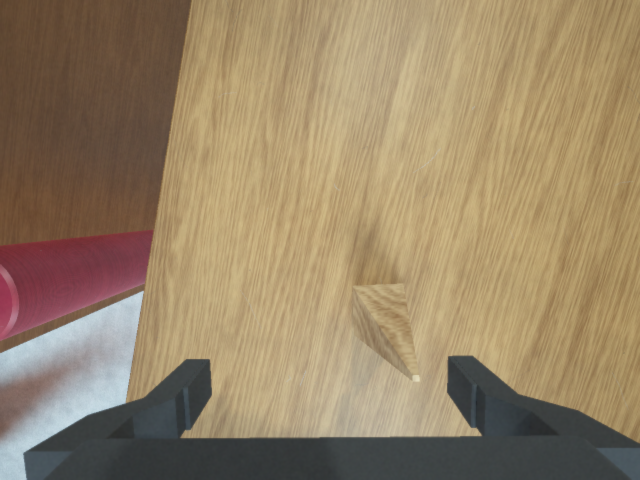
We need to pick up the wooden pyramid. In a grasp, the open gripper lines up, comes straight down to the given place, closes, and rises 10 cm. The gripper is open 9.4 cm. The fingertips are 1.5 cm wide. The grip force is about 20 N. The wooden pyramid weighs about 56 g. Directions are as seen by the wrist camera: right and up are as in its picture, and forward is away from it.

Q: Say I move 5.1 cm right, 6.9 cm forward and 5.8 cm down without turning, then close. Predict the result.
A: The fingers miss it, and close on air.

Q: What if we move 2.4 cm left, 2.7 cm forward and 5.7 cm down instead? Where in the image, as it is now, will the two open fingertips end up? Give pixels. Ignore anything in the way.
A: (184, 464) and (374, 463)

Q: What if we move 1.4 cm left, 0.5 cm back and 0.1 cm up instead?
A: (170, 381) and (417, 378)

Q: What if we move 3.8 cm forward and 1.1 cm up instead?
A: (238, 322) and (415, 319)

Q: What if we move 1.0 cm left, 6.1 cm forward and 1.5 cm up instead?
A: (232, 305) and (386, 302)

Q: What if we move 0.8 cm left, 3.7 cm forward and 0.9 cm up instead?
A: (221, 327) and (399, 324)

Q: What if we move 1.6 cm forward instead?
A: (224, 360) and (431, 357)

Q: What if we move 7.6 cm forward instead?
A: (254, 322) and (396, 320)
